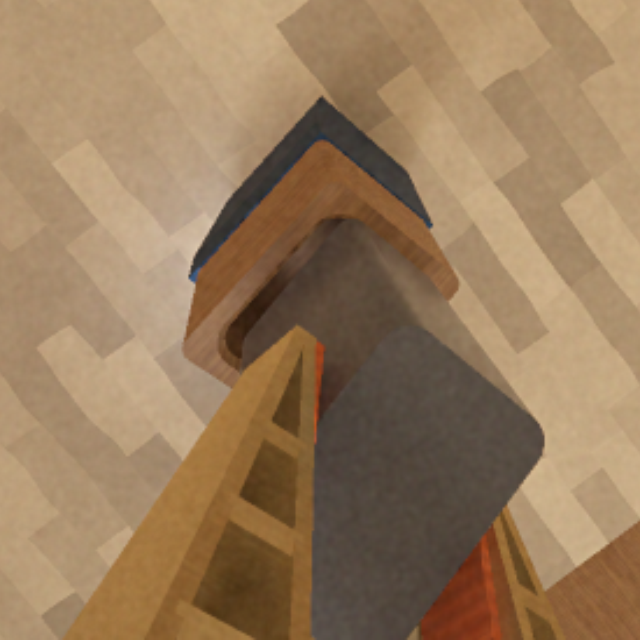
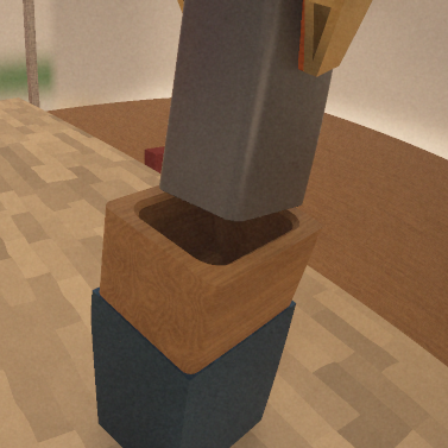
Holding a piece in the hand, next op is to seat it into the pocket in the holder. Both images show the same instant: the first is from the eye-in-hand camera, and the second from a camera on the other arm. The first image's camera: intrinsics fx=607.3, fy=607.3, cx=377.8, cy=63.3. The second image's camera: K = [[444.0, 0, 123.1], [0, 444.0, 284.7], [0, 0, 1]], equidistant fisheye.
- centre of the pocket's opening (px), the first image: (325, 316)
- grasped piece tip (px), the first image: (341, 316)
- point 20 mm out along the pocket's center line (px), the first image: (333, 360)
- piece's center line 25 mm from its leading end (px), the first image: (352, 359)
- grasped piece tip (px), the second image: (234, 195)
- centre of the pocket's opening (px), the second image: (221, 213)
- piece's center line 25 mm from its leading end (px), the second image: (248, 126)
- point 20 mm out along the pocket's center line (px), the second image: (233, 163)
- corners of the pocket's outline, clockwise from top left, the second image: (130, 207), (225, 176), (301, 221), (214, 267)
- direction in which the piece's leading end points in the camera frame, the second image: [-0.10, 0.86, 0.51]
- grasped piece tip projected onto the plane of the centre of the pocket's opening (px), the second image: (230, 210)
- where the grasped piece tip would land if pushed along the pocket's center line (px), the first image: (338, 303)

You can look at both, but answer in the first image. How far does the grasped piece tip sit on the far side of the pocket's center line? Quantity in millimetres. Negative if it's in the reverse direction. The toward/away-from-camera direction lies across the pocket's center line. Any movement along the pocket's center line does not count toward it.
-3

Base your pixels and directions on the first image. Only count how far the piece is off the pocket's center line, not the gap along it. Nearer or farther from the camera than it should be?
nearer

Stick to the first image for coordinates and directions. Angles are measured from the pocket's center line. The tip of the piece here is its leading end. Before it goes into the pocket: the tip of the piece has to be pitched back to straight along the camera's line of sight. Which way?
Toward the lens

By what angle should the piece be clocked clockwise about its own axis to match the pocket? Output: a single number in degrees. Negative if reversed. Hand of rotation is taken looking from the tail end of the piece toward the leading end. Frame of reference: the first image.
0
